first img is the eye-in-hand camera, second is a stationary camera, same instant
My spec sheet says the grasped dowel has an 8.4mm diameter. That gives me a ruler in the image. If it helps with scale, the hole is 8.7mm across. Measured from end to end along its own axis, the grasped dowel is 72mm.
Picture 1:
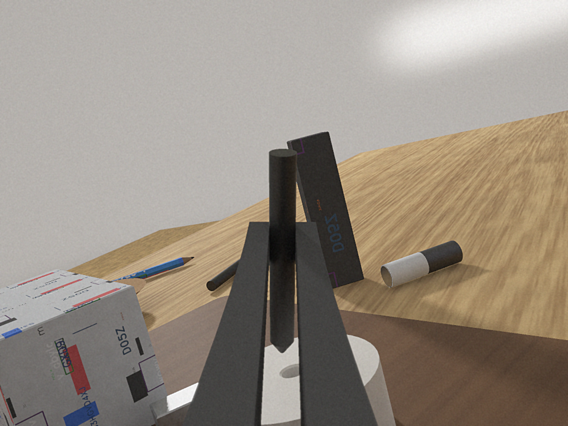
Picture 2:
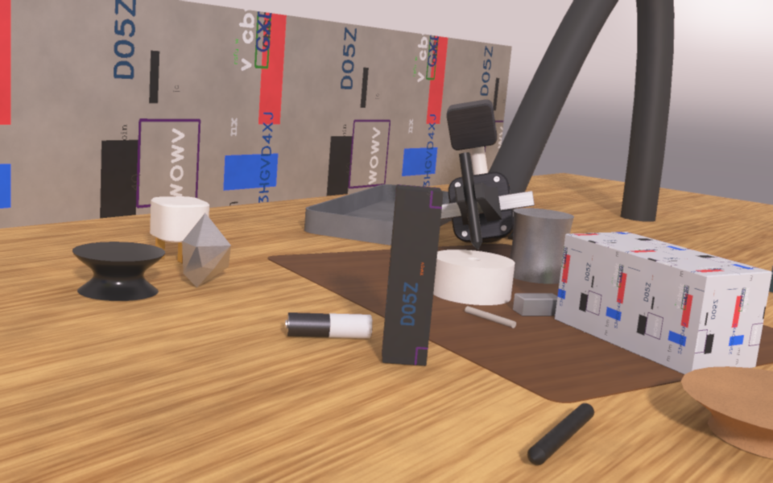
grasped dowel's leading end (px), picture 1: [282, 351]
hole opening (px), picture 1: [293, 370]
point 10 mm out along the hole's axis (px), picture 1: [286, 344]
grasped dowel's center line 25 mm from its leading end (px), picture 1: [282, 289]
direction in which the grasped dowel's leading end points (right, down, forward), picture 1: [-0.01, 0.92, 0.38]
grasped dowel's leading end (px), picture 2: [477, 249]
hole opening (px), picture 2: [473, 259]
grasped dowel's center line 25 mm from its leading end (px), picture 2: [473, 215]
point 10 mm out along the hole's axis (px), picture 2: [475, 245]
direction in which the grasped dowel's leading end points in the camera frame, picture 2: [0.13, 0.99, -0.07]
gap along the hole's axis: 8 mm
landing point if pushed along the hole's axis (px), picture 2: [476, 259]
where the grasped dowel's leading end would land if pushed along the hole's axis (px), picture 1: [287, 372]

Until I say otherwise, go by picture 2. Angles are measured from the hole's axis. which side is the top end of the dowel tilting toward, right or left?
left

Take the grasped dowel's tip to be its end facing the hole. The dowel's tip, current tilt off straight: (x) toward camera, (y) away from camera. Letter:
x

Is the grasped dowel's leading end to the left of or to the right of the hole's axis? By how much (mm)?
right, 2 mm

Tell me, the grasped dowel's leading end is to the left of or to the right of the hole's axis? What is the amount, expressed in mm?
right, 2 mm
